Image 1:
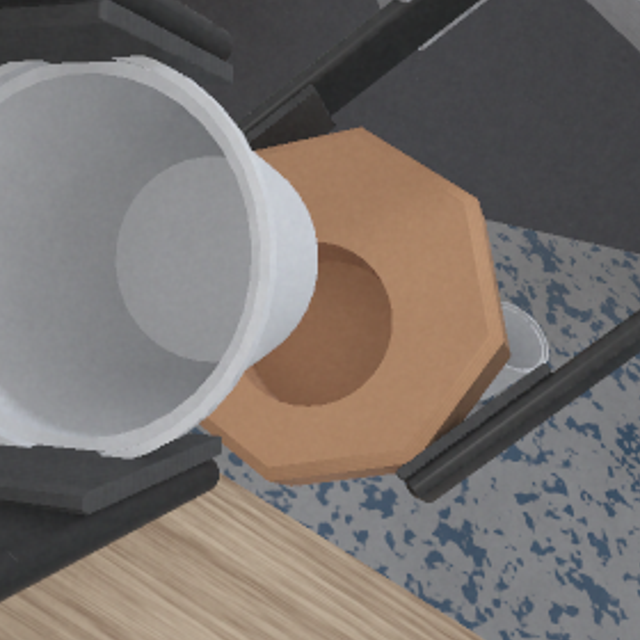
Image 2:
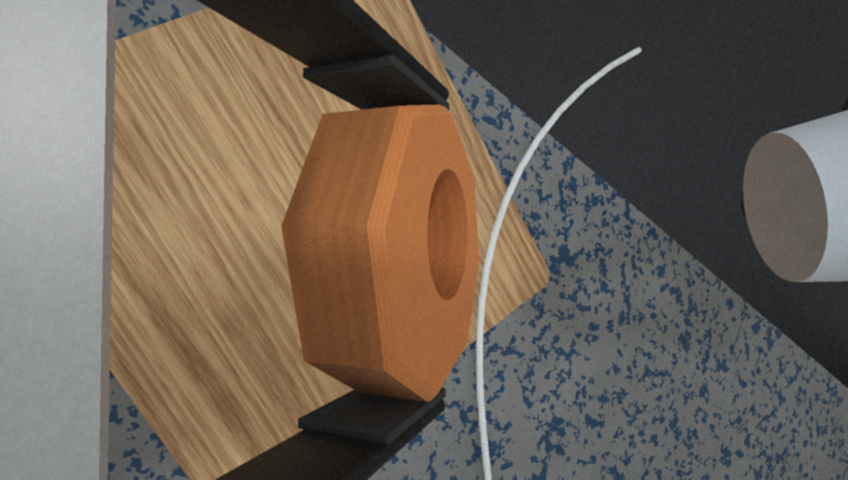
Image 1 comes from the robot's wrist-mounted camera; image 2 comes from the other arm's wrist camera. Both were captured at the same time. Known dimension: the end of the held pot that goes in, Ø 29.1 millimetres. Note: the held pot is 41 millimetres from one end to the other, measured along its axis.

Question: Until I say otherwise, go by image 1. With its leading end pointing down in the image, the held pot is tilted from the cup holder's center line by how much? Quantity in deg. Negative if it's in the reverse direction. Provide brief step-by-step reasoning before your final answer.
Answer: Leading end at (211, 259)
30 mm back along its center line: (115, 256)
If it were straight, that would be at (122, 192)
The difference has a component of 60.5 px down in the image
At about 8.88 px/mm, that's 60.5 / 8.88 = 6.8 mm
Its back end leans asin(6.8 / 30) = 13° that way, so its leading end points up in the image
Answer: -13
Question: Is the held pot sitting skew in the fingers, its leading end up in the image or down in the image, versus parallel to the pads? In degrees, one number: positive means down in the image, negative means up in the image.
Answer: 0
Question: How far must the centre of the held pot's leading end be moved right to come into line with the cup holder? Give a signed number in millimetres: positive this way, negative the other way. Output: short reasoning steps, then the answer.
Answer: Leading end at (211, 259), cup holder at (308, 322)
Gap along the axis ≈ 67.0 mm
Pushed straight in, it lands at (325, 344)
Its miss has a component of 16.1 px right
Scale that way ≈ 5.21 px/mm
Offset = 16.1 / 5.21 = 3.1 mm
Answer: -3.1
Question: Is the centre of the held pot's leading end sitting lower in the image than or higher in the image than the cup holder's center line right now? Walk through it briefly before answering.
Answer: Leading end at (211, 259), cup holder at (308, 322)
Gap along the axis ≈ 67.0 mm
Pushed straight in, it lands at (325, 344)
Its miss has a component of 23.6 px down in the image
Scale that way ≈ 5.22 px/mm
Offset = 23.6 / 5.22 = 4.5 mm
Answer: lower
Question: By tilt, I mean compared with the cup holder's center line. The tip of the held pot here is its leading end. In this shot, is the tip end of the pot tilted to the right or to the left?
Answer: It's tilted to the right.
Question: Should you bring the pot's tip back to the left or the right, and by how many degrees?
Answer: The left, 2°
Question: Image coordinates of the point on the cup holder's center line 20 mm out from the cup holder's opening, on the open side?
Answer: (280, 300)
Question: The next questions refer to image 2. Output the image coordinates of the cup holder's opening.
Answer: (449, 234)
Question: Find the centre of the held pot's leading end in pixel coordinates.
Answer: (779, 207)
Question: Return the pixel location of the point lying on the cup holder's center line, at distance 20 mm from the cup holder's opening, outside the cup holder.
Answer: (533, 235)
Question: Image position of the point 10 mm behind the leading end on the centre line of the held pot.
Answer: (837, 198)
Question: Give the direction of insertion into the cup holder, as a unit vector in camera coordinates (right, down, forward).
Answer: [-0.94, -0.01, 0.35]
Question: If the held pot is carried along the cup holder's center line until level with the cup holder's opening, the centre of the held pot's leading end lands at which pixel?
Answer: (450, 212)
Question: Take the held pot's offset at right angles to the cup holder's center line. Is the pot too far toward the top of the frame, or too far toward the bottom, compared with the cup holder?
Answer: Too far toward the top
